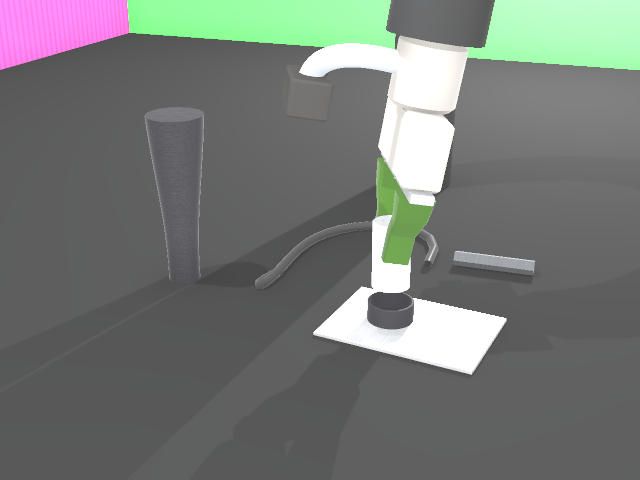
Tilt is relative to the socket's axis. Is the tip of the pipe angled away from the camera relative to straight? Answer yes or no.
no
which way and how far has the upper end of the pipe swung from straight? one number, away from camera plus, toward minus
+3°
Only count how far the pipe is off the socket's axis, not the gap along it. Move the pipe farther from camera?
No
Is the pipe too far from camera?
Yes
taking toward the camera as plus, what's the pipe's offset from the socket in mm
-9 mm
